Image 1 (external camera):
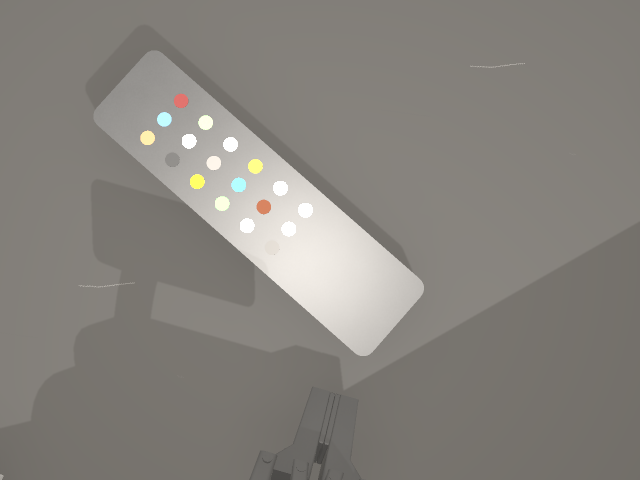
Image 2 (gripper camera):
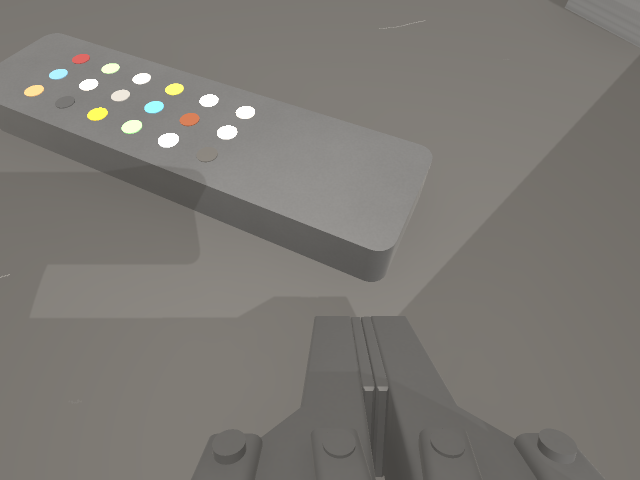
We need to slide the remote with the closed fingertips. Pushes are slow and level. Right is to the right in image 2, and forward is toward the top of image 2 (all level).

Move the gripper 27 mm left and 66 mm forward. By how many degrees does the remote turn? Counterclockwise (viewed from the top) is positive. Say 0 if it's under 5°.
18
